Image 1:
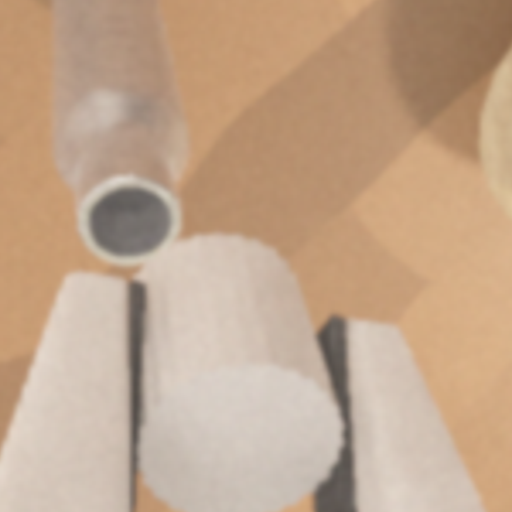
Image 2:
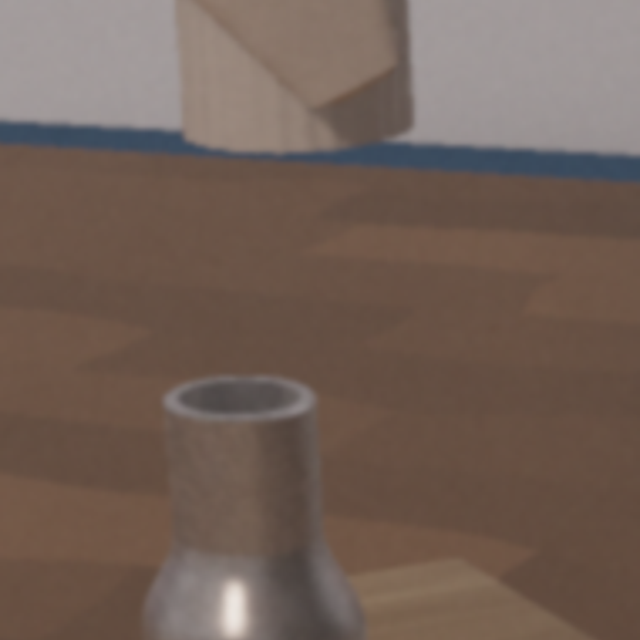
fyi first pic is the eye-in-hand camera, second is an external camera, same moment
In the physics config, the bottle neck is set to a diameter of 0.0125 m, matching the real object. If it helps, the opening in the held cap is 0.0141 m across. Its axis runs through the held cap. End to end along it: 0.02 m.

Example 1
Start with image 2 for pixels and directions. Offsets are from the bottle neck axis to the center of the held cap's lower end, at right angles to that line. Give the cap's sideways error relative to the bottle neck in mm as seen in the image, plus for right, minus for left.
+6.0 mm
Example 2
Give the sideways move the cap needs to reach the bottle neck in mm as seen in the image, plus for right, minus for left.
-6.0 mm
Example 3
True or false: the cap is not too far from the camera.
True
